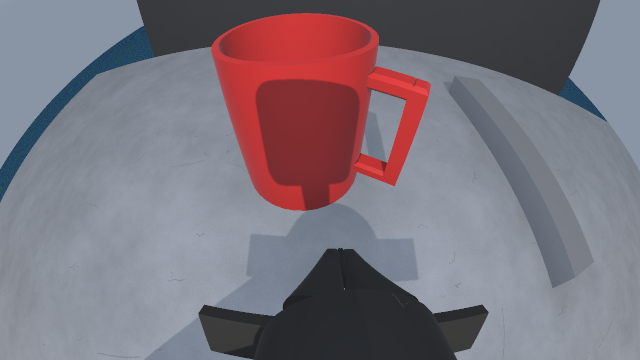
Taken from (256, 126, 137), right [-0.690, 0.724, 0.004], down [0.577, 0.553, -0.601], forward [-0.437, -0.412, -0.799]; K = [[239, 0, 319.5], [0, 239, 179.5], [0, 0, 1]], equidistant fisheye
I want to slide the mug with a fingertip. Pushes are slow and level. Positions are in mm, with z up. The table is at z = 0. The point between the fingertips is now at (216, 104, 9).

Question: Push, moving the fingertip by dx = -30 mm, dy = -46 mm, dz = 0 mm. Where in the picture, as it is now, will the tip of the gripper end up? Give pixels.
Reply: (317, 177)

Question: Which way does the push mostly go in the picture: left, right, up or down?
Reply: up

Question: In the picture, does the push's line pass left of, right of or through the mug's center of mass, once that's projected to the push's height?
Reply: Through it

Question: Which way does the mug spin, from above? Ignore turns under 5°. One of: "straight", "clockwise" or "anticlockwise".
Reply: straight
